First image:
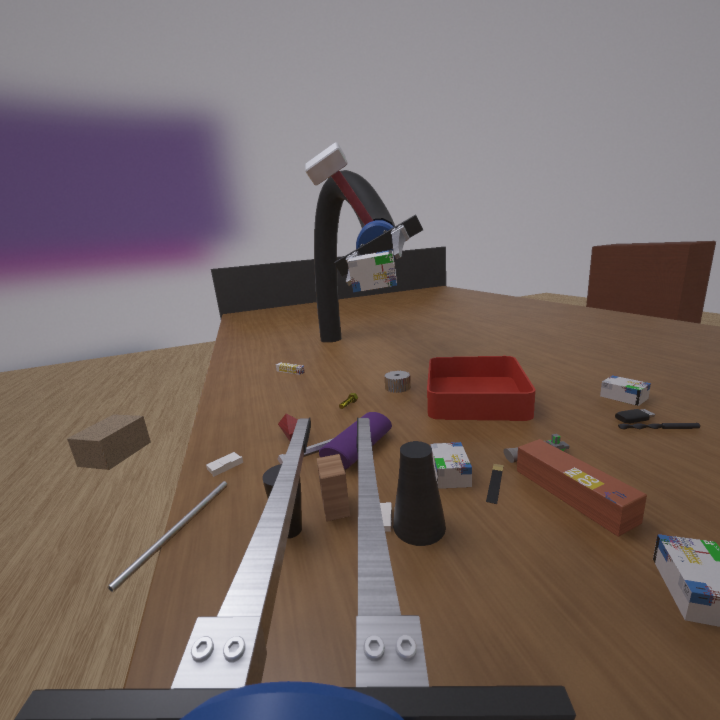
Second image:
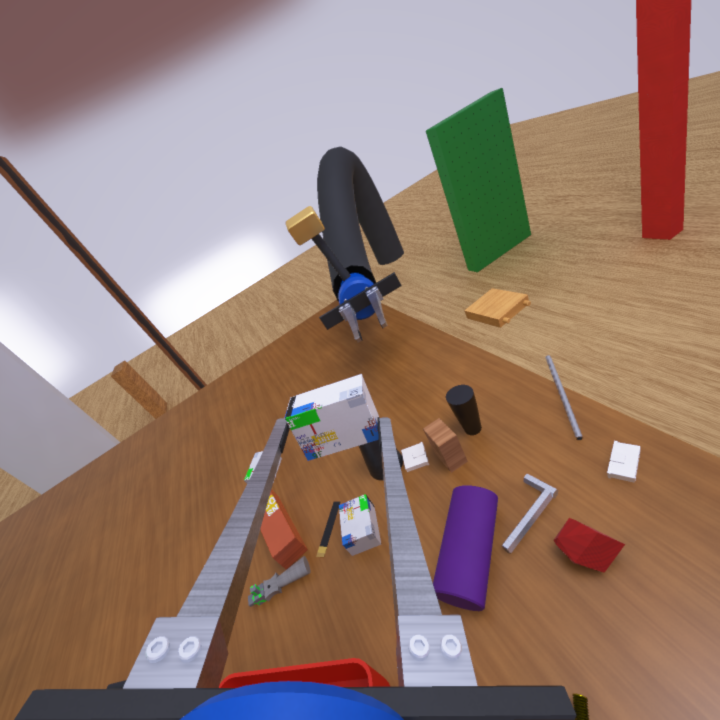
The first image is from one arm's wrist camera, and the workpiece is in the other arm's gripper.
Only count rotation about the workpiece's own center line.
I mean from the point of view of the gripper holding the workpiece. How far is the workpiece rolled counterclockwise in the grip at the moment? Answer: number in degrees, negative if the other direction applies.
+19.6

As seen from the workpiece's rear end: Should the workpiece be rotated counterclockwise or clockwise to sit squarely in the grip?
clockwise
